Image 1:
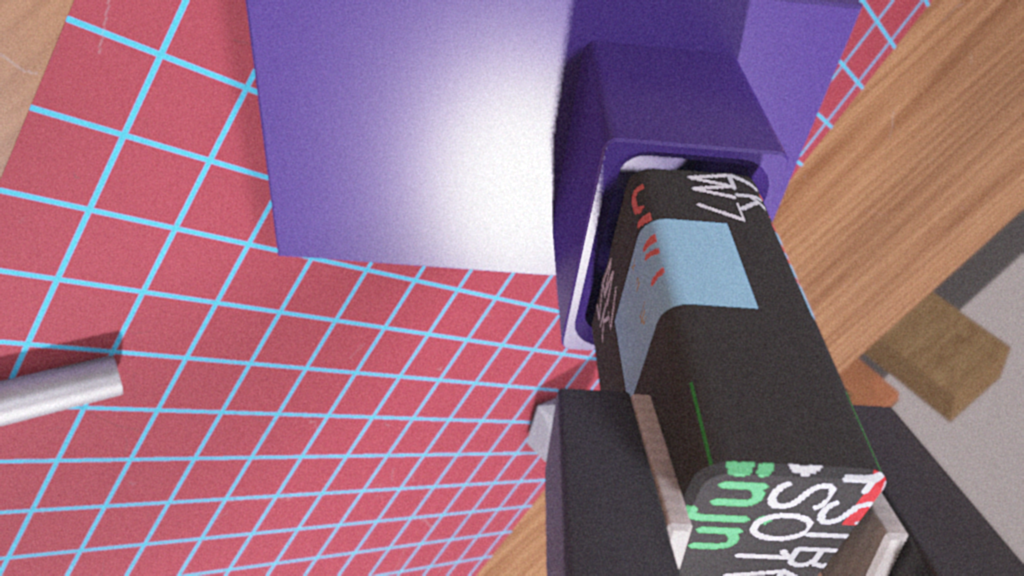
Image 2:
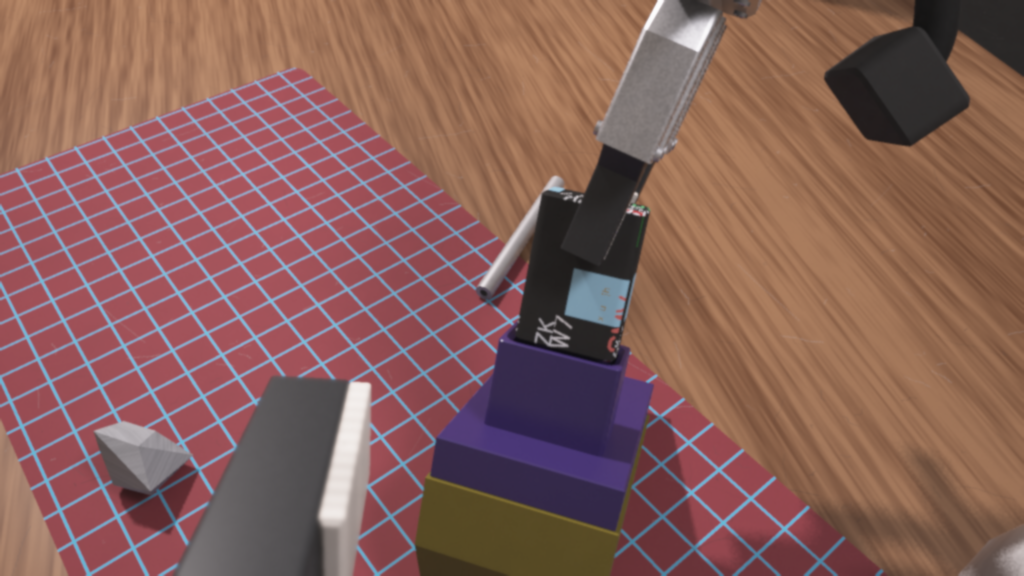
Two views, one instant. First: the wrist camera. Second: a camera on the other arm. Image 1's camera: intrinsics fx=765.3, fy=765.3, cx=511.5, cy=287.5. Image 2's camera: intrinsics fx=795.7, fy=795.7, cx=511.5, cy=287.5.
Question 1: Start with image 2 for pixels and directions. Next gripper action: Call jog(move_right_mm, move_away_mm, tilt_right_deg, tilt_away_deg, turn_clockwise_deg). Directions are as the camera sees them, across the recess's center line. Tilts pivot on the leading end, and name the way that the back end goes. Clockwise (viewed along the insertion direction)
jog(-0.3, 0.4, 0, 0, 0)
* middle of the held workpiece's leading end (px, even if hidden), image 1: [667, 261]
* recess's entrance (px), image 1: [664, 262]
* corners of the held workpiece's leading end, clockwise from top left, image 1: [635, 168], [754, 178], [693, 338], [593, 331]
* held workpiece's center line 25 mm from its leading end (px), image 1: [696, 377]
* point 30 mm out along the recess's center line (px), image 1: [700, 406]
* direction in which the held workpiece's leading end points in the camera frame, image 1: [-0.01, -0.67, 0.74]
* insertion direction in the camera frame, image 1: [-0.02, -0.67, 0.74]
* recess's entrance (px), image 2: [566, 343]
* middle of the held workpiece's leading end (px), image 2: [567, 343]
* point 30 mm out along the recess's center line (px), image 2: [582, 263]
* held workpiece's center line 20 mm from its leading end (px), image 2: [578, 290]
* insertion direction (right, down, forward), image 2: [-0.17, 0.95, 0.27]
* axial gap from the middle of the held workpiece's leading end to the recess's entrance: 0.0 cm
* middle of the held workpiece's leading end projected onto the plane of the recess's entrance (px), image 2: [567, 343]
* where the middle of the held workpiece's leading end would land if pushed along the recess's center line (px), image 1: [667, 260]
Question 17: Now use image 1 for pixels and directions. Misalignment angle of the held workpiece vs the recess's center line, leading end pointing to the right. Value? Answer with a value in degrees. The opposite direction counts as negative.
0.1
